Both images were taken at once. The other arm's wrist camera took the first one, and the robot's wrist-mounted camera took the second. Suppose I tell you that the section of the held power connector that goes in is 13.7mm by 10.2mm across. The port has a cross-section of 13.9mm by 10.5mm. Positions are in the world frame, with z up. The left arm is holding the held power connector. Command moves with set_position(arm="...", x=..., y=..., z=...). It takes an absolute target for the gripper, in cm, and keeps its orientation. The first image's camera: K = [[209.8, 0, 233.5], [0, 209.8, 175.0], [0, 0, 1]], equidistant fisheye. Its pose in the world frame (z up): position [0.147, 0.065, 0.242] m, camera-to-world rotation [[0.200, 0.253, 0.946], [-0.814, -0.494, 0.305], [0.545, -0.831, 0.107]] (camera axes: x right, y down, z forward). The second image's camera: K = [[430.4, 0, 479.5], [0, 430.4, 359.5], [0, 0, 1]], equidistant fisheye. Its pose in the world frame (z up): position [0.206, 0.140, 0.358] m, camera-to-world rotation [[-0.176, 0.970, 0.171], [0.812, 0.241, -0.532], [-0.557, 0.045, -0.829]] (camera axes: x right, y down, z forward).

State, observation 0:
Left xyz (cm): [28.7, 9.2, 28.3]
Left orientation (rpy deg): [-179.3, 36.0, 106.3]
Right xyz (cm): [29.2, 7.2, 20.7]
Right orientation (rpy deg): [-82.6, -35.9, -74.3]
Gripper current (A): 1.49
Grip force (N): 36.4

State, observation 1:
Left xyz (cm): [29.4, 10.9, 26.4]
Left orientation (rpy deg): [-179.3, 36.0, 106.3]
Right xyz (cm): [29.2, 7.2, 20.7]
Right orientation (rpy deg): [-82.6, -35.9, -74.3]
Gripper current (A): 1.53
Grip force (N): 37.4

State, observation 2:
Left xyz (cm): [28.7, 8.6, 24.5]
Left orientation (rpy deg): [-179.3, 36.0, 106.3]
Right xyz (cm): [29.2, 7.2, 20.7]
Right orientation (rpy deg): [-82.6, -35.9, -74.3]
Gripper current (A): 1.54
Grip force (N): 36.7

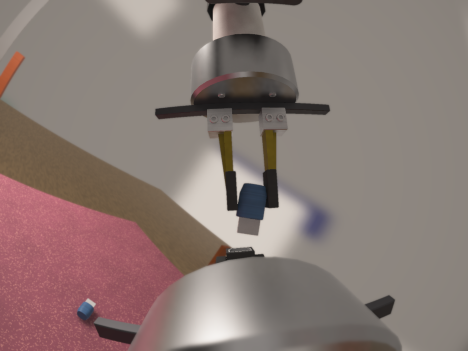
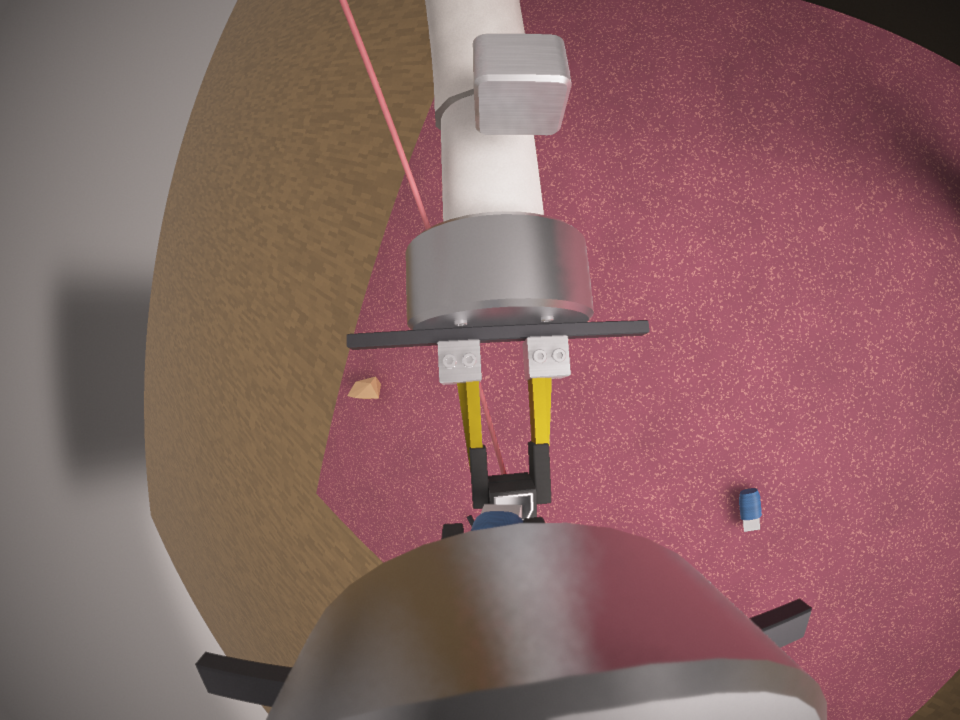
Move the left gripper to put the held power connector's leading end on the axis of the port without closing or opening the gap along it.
set_position(arm="left", x=28.8, y=9.1, z=24.2)

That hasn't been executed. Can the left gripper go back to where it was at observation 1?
set_position(arm="left", x=29.4, y=10.9, z=26.4)

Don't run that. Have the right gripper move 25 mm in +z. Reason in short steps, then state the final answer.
Now at [29.2, 7.2, 20.7]
Move by [0.0, 0.0, 2.5]
x: 29.2 + 0.0 = 29.2
y: 7.2 + 0.0 = 7.2
z: 20.7 + 2.5 = 23.2
So: set_position(arm="right", x=29.2, y=7.2, z=23.2)
